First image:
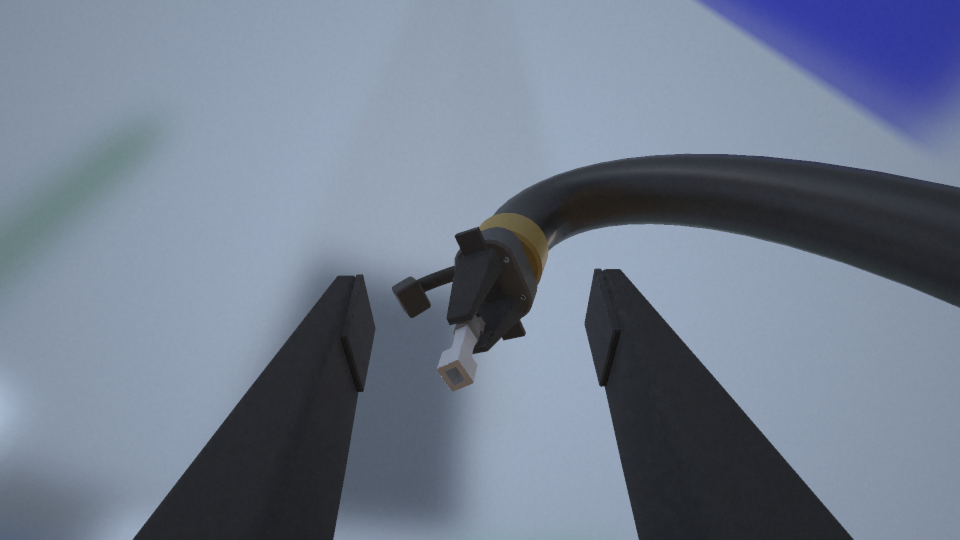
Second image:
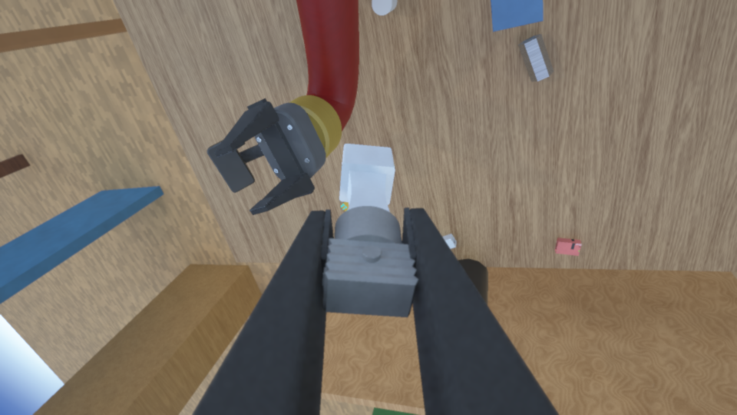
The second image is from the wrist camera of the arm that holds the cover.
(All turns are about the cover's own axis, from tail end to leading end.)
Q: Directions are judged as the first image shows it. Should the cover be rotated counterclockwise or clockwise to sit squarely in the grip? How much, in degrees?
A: clockwise, 7.2°
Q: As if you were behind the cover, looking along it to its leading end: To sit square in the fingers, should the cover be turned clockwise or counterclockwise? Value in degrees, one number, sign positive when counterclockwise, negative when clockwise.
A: 7.2
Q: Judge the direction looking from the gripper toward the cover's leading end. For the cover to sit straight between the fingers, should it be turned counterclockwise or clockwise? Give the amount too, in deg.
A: counterclockwise, 7.2°
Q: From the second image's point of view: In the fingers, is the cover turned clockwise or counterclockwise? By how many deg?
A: clockwise, 7.2°
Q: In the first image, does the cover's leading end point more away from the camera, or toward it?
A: toward
